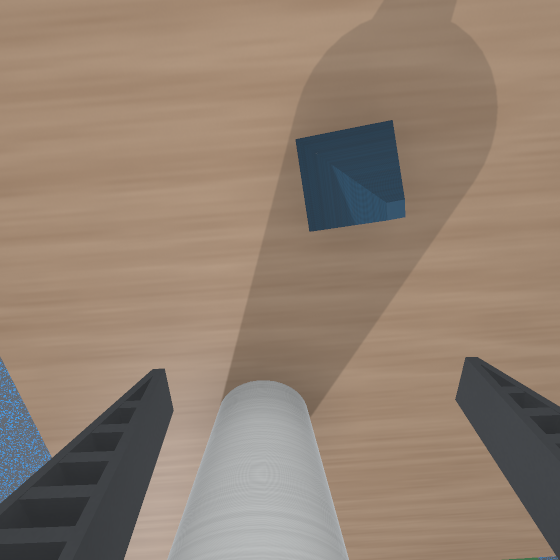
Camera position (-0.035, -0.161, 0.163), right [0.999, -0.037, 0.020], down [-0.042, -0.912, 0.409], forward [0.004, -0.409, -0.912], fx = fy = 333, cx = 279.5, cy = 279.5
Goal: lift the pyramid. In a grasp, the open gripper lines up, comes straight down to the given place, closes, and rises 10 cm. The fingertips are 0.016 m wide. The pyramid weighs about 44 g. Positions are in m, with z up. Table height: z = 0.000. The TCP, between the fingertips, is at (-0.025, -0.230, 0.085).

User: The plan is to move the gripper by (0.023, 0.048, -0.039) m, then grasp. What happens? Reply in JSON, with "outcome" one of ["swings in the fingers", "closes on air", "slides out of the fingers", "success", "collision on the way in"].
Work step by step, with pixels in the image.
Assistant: Open fingertips: (243, 199) and (493, 190)
Their height above the table: 0.046 m
Way in: clear.
The fingers overlap it by 0.021 m from their tips.
Width at the pads: 0.018 m
Once gripped, the pads press on it about 15° from head-on.
Weight: about 44 g
Center of mass: (357, 185), 0.001 m horizontally from the middle of where it's gripped
The pads can hold that.
Answer: {"outcome": "success"}
